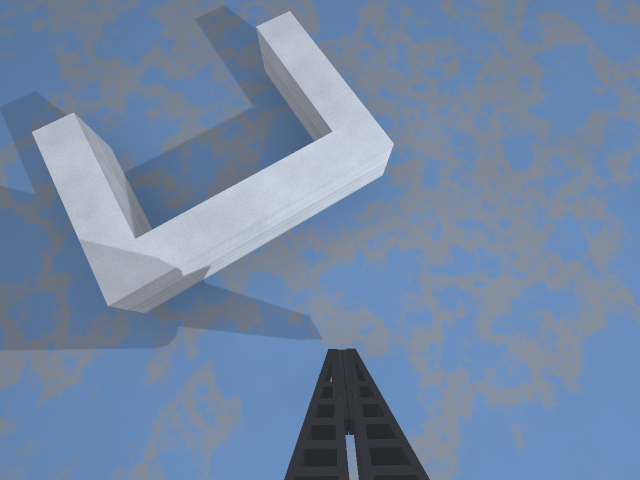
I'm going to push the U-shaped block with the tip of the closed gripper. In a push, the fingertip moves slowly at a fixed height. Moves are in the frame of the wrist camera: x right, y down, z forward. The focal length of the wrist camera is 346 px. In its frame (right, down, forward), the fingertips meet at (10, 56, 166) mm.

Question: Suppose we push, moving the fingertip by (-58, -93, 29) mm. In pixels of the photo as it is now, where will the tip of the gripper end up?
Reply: (235, 173)

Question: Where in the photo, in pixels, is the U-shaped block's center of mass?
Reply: (232, 174)

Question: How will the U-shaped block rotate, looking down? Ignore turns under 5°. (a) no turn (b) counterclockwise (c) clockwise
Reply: a

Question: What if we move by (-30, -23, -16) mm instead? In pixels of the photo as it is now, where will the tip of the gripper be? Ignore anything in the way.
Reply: (275, 316)

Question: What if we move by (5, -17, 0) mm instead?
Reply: (351, 320)
